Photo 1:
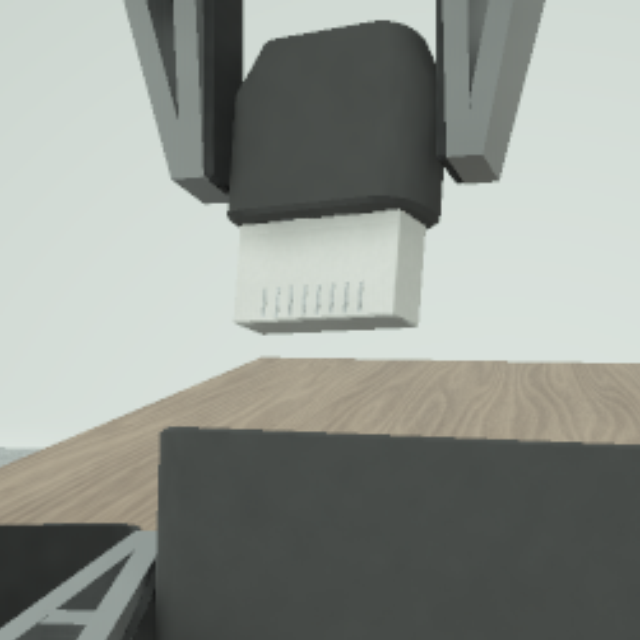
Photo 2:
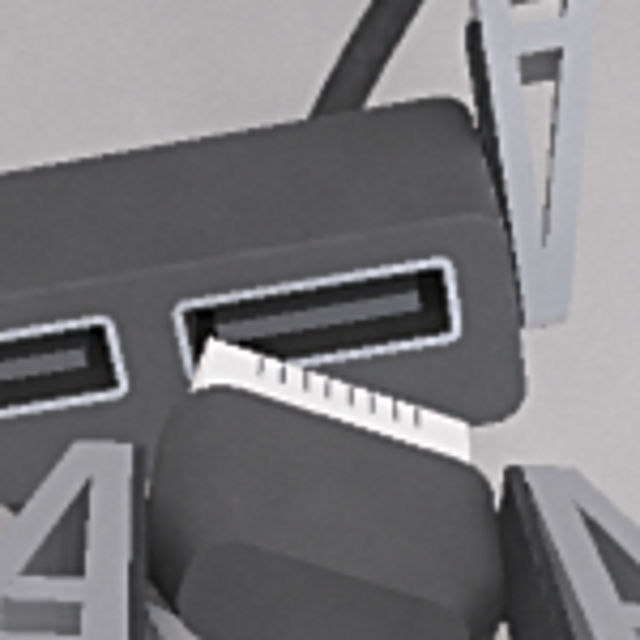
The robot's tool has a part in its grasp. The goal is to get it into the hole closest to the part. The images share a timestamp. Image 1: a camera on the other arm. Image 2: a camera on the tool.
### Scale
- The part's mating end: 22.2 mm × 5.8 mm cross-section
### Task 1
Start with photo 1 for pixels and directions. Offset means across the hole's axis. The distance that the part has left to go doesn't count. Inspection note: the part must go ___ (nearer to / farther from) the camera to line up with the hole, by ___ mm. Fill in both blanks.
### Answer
Nearer to, 1.9 mm
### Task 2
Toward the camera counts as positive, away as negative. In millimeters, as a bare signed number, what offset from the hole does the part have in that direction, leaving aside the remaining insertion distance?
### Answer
-1.9
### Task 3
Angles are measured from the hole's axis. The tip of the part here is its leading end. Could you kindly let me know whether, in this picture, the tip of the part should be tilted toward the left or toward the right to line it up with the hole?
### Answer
The tip should be tilted toward the right.
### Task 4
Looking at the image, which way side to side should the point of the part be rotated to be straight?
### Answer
Right
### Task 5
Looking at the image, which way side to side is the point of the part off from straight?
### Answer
Left
